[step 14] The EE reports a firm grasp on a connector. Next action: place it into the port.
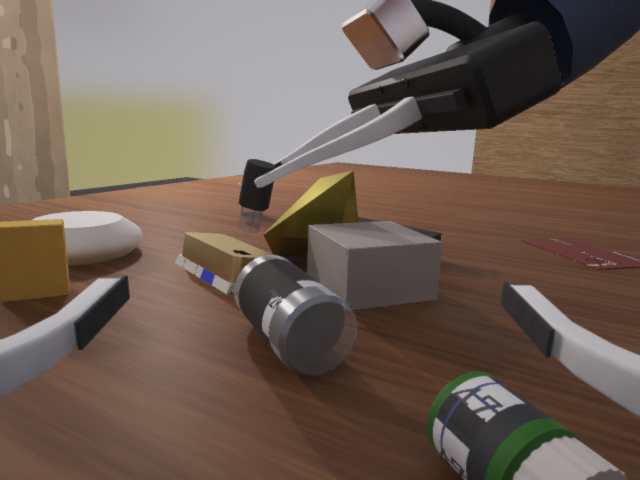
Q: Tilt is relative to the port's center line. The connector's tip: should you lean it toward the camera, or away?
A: toward
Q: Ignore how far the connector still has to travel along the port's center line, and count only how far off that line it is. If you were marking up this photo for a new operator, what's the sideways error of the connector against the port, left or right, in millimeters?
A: Right, 2 mm
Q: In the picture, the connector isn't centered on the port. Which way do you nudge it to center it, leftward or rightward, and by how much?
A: Leftward, 2 mm
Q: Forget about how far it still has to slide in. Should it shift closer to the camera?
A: No
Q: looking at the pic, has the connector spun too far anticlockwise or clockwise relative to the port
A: anticlockwise
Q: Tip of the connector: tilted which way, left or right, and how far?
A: 2° to the left
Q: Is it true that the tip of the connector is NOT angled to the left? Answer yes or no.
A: no
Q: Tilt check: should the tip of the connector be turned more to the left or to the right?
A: right
